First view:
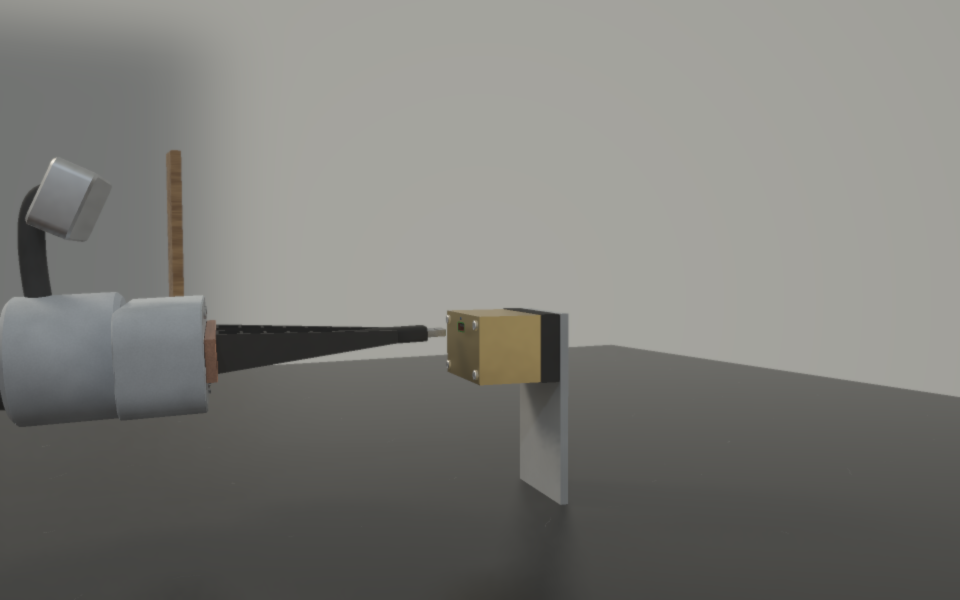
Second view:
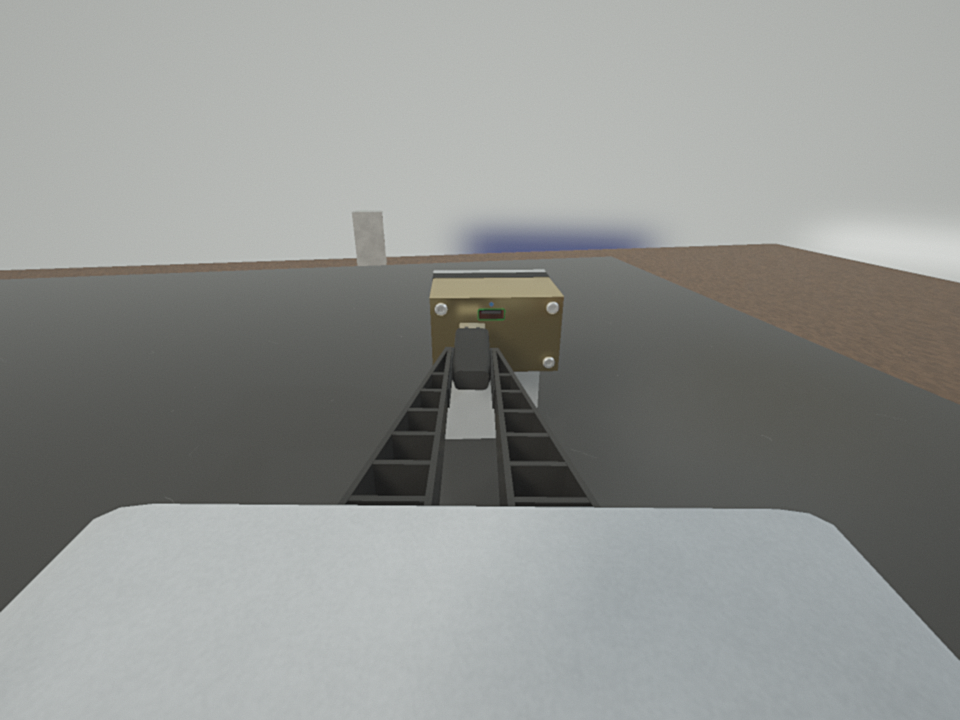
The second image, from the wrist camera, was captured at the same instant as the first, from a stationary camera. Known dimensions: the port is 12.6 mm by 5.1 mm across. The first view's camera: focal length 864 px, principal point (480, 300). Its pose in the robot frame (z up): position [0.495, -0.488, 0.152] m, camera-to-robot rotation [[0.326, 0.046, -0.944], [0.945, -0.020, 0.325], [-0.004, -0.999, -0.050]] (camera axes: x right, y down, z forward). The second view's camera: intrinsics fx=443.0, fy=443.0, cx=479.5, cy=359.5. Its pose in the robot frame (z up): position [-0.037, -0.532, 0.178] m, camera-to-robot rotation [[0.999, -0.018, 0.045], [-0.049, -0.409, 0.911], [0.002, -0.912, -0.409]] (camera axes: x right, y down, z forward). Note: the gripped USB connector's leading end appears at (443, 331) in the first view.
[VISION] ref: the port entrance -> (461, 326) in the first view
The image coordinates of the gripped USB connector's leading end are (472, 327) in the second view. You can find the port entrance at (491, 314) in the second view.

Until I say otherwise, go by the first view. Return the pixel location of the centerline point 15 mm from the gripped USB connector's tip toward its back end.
(420, 333)

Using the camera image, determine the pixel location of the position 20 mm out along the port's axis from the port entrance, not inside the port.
(430, 327)

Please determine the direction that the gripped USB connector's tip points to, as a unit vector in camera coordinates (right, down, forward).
[0.96, -0.06, 0.29]

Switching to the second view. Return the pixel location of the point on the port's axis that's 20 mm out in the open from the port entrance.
(494, 328)

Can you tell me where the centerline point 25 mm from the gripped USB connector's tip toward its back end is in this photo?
(471, 349)

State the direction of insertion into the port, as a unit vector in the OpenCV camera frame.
[-0.05, -0.41, 0.91]

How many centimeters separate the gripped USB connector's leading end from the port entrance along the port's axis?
0.85 cm

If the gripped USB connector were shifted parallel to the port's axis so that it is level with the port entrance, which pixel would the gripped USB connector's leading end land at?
(471, 321)

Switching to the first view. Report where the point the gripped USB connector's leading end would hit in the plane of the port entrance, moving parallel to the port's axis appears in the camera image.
(456, 331)

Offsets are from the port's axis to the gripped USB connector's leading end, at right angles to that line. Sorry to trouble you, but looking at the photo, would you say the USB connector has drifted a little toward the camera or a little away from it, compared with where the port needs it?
away

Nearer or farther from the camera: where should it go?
nearer

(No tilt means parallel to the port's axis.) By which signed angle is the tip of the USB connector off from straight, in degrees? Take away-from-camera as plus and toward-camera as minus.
-2°

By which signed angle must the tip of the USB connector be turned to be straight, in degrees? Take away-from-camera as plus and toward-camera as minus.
+2°

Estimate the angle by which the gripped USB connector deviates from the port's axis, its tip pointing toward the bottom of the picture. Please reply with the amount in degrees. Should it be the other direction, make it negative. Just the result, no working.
-2

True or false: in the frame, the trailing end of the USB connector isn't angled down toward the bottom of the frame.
False
